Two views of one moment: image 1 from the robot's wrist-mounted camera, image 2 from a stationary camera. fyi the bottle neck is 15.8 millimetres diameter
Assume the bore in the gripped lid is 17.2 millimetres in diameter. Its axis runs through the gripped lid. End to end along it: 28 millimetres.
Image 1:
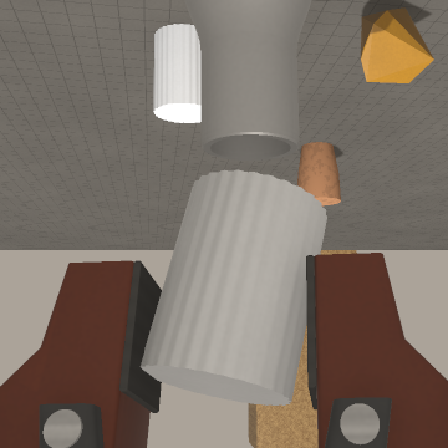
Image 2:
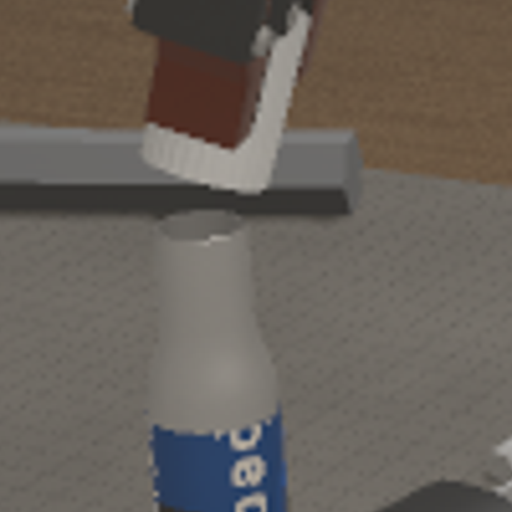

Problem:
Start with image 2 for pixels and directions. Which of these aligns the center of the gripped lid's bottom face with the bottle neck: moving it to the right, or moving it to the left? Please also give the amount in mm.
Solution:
1.5 mm left
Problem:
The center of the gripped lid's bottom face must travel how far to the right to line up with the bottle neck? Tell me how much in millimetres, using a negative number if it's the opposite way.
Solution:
-1.5
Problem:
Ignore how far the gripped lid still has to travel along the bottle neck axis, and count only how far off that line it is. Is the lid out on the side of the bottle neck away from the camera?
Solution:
No
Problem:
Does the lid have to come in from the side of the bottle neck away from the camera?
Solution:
No
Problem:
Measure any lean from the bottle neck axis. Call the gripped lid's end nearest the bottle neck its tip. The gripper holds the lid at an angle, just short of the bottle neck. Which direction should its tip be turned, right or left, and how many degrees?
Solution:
Right, 19 degrees
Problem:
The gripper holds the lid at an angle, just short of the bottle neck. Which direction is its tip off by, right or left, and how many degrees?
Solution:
Left, 19 degrees
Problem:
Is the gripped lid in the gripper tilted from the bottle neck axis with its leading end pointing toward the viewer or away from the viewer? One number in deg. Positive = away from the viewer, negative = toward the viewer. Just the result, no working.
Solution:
-6
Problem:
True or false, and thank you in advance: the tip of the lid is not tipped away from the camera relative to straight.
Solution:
True
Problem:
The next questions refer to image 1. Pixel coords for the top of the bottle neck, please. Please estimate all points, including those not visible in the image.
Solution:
(250, 148)
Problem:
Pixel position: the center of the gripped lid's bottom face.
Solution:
(259, 205)
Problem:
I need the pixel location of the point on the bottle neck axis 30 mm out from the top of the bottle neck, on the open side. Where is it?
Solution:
(253, 336)
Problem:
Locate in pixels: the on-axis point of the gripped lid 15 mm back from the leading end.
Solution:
(237, 295)
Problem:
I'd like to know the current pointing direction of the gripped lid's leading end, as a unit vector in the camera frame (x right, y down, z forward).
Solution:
[0.19, -0.90, 0.39]
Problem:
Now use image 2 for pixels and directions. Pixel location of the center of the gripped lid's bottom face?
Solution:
(203, 170)
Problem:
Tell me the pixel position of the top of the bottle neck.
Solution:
(199, 225)
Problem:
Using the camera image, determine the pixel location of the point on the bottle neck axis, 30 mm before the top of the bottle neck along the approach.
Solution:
(184, 47)
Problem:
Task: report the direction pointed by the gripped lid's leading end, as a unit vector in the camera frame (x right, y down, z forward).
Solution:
[-0.25, 0.97, 0.02]
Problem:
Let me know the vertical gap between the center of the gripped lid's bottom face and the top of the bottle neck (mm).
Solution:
9.8
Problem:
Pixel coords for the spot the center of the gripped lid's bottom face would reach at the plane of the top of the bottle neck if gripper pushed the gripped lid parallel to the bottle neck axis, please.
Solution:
(208, 228)
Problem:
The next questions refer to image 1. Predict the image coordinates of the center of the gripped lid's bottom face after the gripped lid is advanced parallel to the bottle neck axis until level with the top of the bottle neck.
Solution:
(258, 144)
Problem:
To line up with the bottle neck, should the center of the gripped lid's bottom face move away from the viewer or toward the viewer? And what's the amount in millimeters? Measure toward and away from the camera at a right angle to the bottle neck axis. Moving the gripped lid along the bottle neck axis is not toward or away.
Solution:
2.2 mm away
